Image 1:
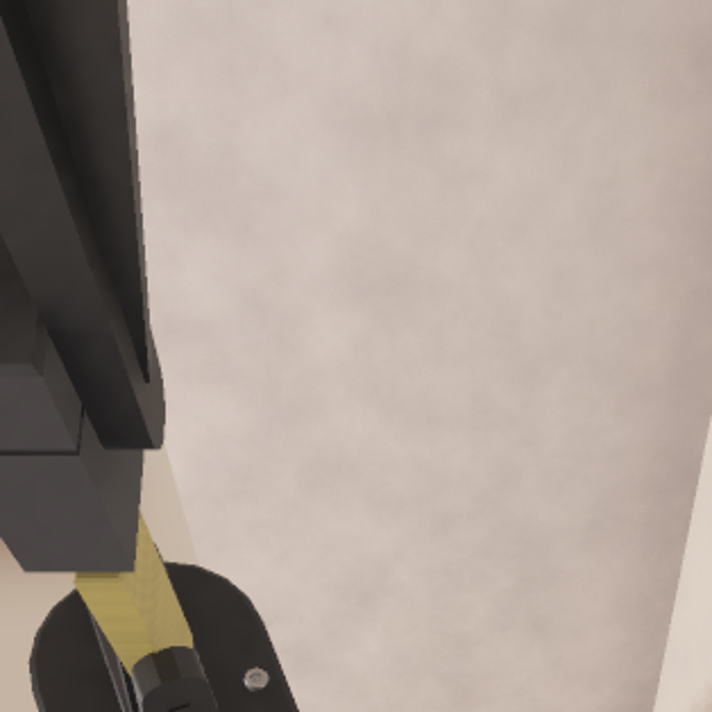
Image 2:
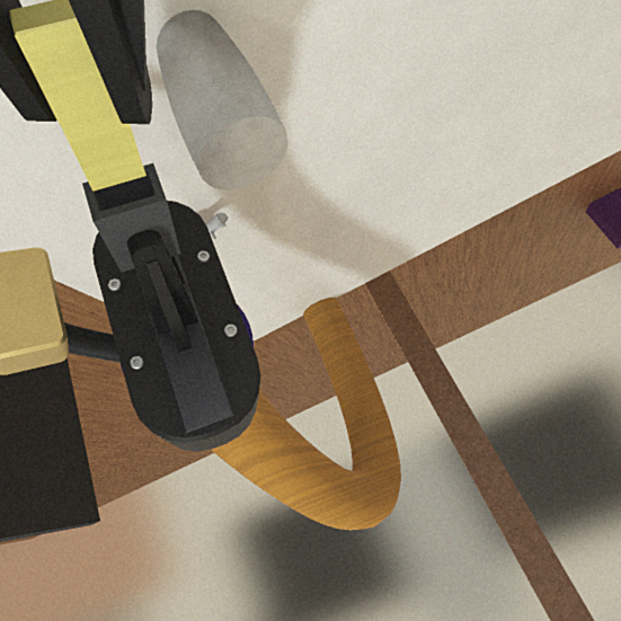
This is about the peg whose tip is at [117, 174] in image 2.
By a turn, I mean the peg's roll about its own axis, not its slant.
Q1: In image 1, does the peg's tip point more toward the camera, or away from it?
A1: toward
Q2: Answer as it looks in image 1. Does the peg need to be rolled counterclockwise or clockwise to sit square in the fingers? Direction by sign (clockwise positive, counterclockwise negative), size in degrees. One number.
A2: -21.5
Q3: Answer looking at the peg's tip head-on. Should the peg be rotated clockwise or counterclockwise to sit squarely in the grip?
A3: counterclockwise
